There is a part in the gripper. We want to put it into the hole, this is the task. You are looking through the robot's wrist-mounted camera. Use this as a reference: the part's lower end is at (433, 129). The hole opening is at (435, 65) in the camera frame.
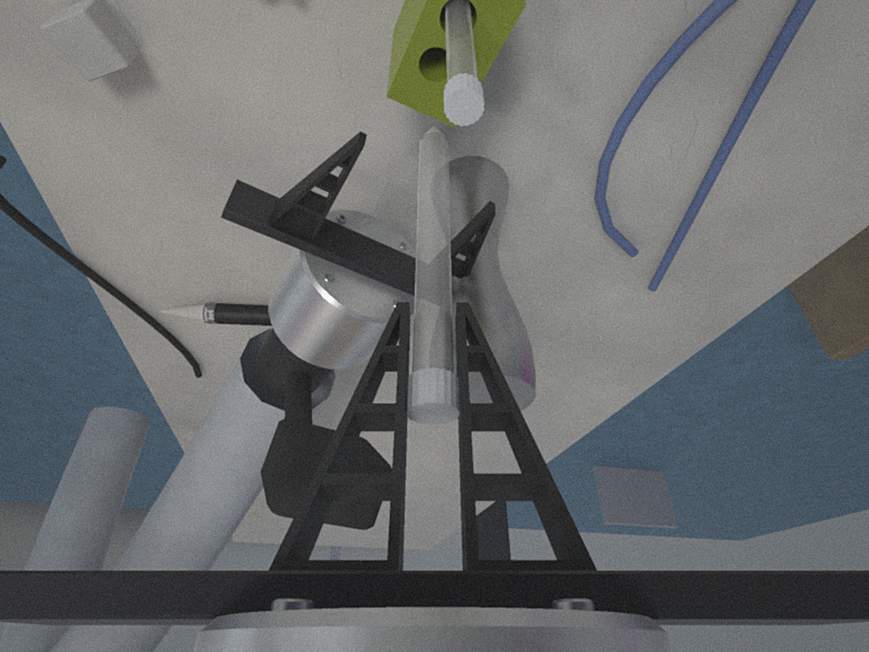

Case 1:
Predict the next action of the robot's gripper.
It's lined up and straight, so push it straight in.
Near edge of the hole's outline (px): (435, 46)
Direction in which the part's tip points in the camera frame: [0.00, -0.82, 0.57]
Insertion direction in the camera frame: [0.00, -0.82, 0.57]
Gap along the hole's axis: 38.1 mm
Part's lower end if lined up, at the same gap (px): (436, 126)
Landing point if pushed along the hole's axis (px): (433, 67)
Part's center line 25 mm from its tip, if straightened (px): (433, 181)
